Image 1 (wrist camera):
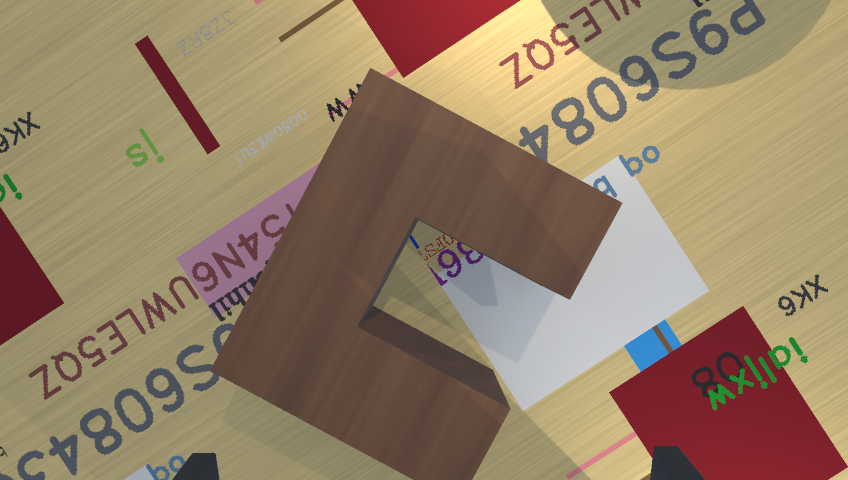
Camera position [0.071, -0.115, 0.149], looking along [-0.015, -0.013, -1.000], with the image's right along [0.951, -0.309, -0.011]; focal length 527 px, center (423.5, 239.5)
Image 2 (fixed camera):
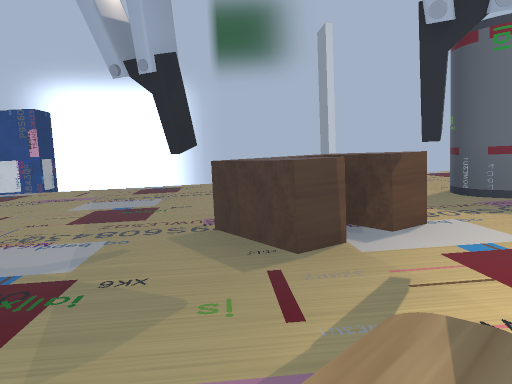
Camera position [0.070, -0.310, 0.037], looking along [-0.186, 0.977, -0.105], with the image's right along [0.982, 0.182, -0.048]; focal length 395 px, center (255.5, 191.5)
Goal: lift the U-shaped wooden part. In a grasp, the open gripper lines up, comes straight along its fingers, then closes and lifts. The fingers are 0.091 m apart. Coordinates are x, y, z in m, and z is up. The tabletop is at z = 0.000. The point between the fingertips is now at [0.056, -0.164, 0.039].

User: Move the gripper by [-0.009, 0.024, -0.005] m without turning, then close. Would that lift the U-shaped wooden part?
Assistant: No
